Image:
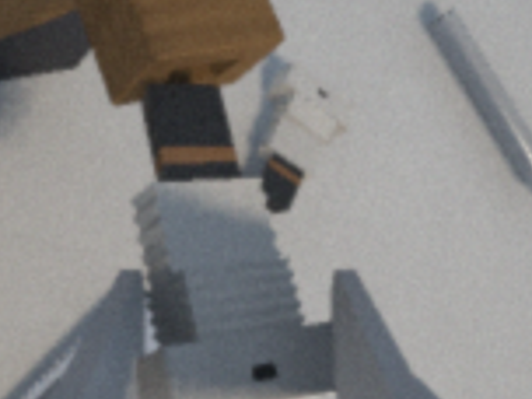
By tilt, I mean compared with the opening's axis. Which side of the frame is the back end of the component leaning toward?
Left

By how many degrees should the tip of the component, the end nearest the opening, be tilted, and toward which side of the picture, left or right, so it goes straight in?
7.4° to the left

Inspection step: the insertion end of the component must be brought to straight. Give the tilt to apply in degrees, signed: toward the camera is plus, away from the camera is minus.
7.5°

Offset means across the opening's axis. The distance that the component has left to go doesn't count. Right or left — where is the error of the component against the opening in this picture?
Left

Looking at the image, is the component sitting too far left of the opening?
Yes

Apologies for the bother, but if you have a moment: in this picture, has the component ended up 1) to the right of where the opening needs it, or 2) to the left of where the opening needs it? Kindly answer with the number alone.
2

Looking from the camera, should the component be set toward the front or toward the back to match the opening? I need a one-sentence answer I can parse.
It should be set toward the back.

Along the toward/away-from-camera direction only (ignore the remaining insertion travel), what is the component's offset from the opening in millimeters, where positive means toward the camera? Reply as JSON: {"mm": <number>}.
{"mm": 3.9}

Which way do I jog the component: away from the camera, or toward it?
away
